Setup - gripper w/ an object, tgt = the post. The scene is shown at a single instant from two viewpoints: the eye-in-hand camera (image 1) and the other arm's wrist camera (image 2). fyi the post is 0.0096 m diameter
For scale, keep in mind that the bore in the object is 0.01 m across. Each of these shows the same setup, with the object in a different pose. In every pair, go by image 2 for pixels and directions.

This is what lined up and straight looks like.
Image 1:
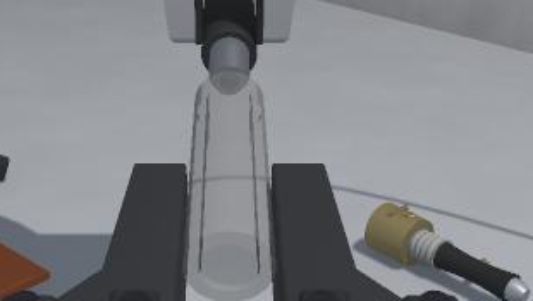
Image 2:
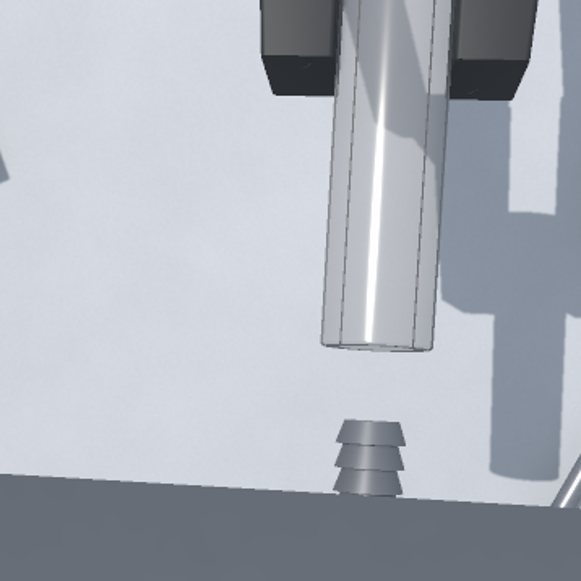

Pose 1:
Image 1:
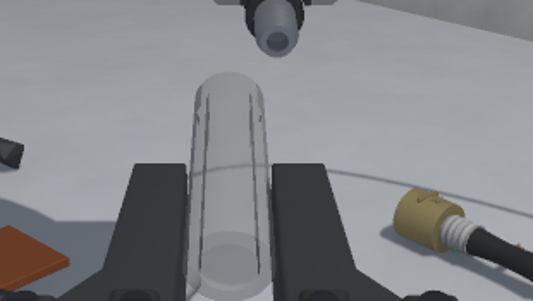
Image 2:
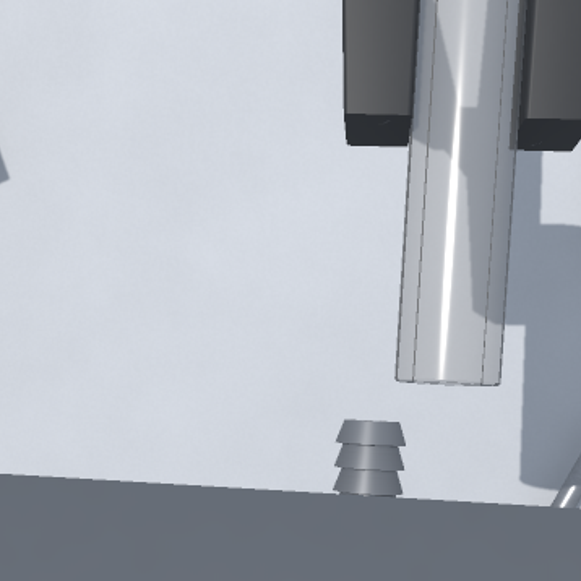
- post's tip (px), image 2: (372, 420)
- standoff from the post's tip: 5.8 mm

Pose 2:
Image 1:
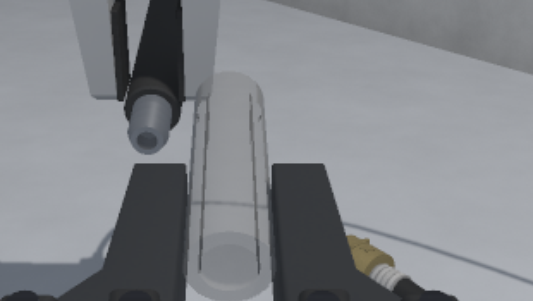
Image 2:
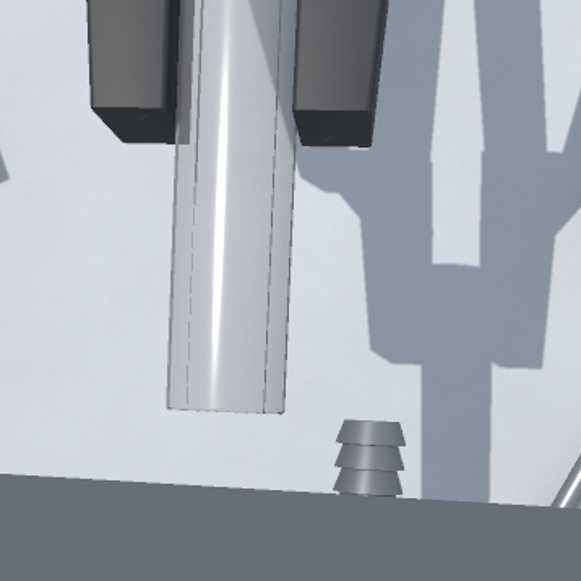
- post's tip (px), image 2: (372, 420)
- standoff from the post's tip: 0.2 mm

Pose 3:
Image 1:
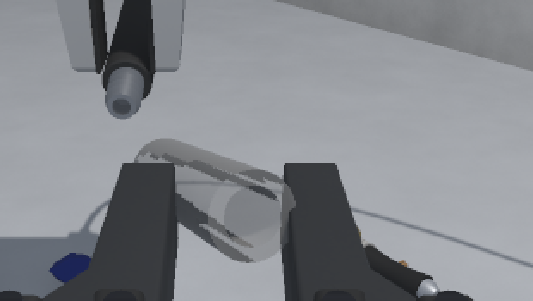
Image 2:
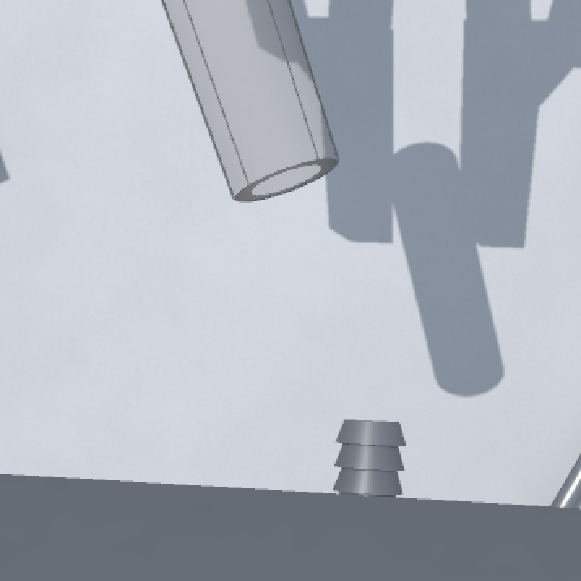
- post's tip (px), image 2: (372, 420)
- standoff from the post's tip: 31.3 mm
